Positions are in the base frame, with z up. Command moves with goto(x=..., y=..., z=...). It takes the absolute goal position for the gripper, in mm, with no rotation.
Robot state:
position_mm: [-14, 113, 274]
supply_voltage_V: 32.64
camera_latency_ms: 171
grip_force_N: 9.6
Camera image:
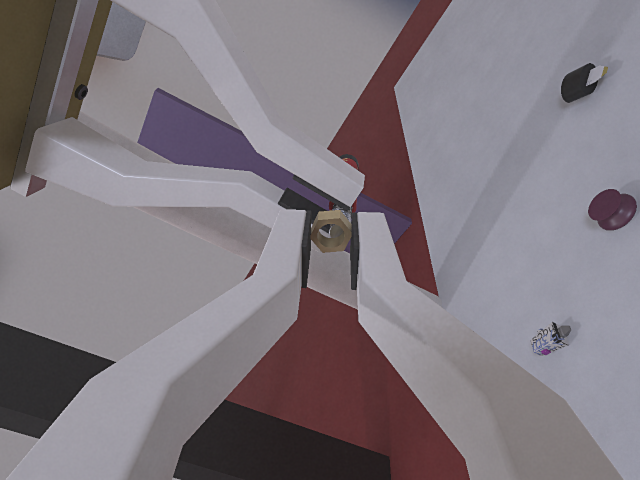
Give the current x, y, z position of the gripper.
[-14, 113, 274]
